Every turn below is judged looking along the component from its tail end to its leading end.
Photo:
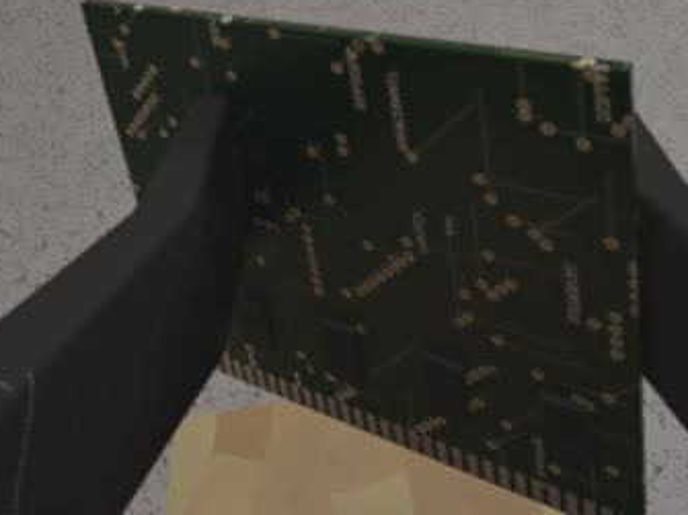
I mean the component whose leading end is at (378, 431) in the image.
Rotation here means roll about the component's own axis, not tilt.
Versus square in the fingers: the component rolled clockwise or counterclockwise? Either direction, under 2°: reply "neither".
clockwise
